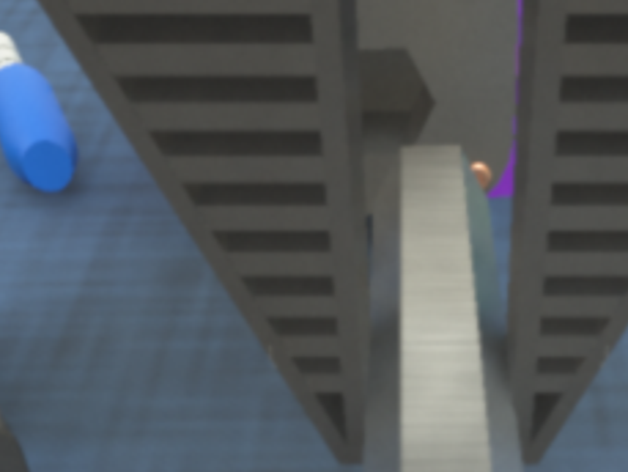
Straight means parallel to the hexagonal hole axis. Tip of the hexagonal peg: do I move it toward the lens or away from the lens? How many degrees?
Toward the lens, 2°

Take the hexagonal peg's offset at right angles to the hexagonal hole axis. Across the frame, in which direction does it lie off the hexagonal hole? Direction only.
right
